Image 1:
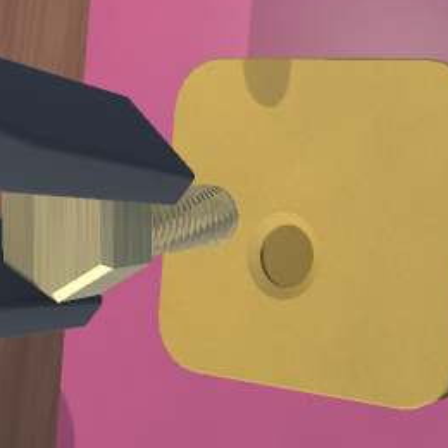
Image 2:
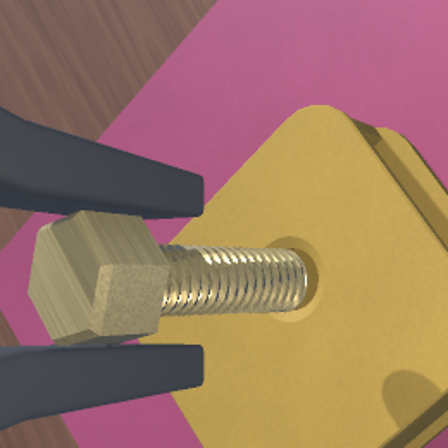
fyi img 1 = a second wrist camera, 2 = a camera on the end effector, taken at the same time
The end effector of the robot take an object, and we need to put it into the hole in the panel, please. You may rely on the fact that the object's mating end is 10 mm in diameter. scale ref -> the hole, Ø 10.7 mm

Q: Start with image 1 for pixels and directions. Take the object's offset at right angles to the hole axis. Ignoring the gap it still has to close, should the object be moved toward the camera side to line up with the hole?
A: Yes

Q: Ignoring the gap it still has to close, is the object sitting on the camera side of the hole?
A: No

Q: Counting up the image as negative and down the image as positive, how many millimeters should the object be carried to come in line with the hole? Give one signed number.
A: +6.0 mm

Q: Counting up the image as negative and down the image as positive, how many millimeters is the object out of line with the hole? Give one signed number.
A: -6.0 mm

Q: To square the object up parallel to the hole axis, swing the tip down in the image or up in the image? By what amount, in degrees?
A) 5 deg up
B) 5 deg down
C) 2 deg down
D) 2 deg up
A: B

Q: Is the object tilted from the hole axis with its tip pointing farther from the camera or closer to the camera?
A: farther

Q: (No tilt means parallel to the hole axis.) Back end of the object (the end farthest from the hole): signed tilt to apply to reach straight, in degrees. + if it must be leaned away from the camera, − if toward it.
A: 9°
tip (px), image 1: (211, 215)
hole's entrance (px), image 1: (282, 255)
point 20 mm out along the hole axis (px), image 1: (203, 254)
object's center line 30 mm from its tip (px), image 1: (87, 225)
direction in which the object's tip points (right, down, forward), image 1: [0.26, -0.08, 0.96]
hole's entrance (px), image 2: (288, 279)
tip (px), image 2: (286, 280)
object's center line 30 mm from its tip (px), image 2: (112, 280)
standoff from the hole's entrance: 11.7 mm
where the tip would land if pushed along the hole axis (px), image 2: (329, 283)
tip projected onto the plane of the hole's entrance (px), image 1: (256, 219)
